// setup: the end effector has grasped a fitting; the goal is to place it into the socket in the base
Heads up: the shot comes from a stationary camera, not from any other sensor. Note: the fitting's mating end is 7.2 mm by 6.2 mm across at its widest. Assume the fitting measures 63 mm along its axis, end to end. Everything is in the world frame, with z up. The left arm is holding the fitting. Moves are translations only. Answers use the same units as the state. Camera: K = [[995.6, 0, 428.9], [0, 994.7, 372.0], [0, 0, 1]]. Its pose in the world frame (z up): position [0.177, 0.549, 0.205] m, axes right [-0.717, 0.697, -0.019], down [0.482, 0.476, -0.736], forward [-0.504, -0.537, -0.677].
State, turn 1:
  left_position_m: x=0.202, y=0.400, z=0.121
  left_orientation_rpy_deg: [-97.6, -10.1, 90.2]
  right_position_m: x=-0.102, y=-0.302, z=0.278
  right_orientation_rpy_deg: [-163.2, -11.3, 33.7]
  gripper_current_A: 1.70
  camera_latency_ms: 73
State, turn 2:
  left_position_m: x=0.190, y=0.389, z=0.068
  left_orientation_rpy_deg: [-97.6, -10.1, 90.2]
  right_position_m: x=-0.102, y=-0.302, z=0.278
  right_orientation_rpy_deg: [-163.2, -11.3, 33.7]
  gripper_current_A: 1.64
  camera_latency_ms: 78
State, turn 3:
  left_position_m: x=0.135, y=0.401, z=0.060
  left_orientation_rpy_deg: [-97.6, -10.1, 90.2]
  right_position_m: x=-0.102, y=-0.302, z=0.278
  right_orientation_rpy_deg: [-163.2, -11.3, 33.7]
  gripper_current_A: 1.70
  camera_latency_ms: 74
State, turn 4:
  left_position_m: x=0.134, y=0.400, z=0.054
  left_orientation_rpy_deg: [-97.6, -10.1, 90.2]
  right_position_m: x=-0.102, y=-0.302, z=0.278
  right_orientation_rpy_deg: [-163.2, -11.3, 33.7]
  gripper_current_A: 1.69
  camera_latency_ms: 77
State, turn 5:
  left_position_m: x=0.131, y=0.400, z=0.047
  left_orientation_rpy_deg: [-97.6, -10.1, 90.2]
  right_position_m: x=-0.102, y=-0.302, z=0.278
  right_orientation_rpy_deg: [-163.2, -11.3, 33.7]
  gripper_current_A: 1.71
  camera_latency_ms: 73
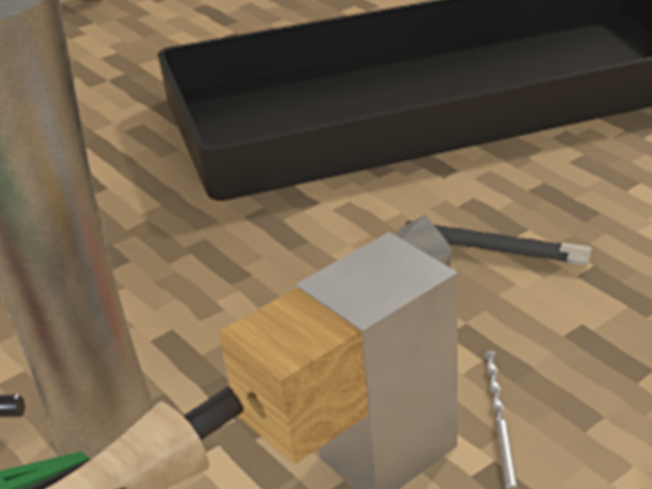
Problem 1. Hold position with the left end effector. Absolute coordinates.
x=0.131, y=0.400, z=0.047
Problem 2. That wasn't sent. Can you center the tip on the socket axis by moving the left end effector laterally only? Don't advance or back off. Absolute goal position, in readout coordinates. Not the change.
x=0.131, y=0.400, z=0.042
